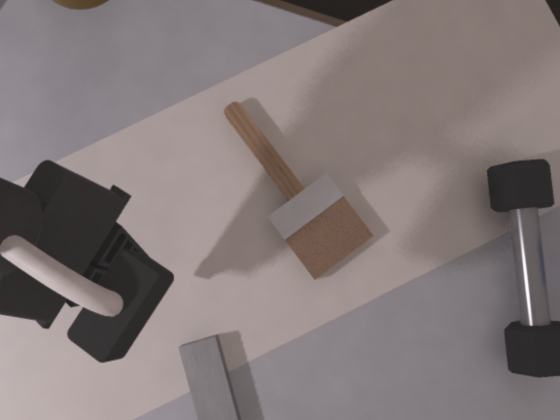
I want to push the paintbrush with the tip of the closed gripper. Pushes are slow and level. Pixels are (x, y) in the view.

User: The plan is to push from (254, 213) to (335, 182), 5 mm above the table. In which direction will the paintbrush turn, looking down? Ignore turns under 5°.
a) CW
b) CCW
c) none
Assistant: a
